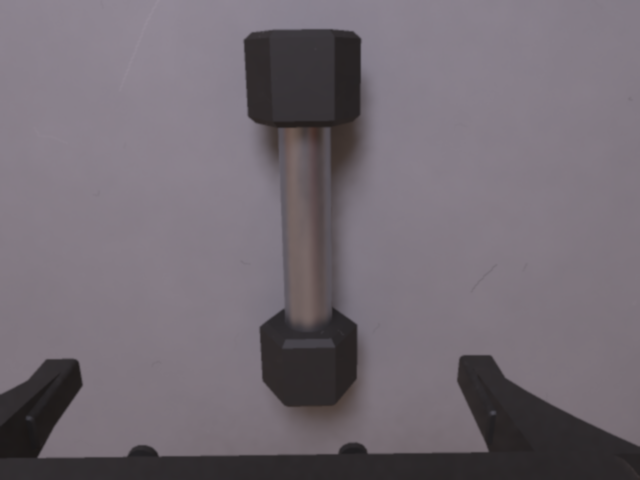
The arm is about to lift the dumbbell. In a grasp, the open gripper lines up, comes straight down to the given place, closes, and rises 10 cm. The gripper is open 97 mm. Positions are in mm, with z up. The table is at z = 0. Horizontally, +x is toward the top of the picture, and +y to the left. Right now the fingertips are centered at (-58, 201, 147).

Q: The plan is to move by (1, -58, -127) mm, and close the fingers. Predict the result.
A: A finger hits the dumbbell on the way in.
